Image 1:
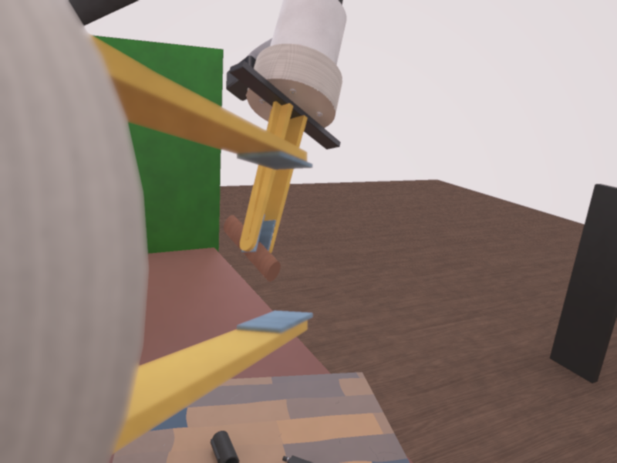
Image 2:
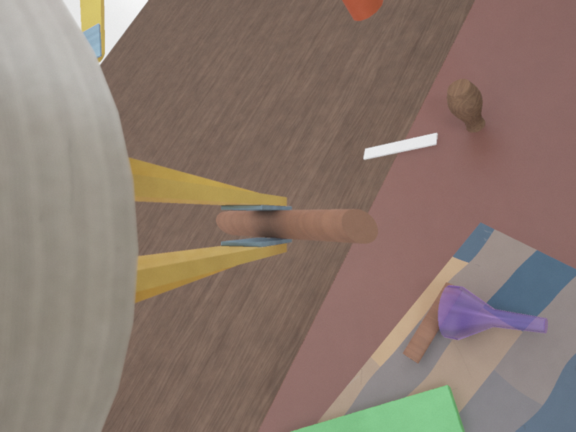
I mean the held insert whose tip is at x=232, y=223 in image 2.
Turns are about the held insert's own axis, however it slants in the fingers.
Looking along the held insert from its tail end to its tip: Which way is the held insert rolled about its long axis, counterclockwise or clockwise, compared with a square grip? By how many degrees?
17° clockwise
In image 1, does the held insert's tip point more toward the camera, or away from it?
Toward
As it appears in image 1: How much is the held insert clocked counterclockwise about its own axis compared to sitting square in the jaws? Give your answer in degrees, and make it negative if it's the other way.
17
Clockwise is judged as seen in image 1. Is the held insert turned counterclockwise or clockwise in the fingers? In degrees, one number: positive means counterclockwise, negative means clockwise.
17
